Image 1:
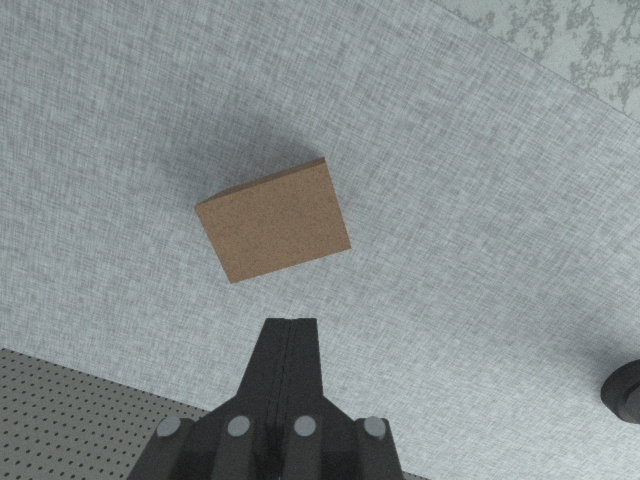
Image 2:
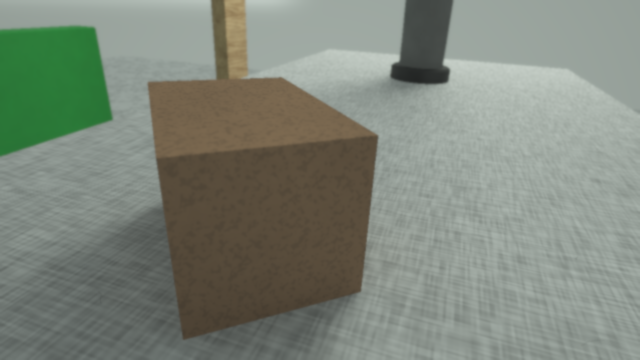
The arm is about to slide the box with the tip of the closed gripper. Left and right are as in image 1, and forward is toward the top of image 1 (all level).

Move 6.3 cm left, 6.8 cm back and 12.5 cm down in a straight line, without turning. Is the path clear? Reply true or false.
true
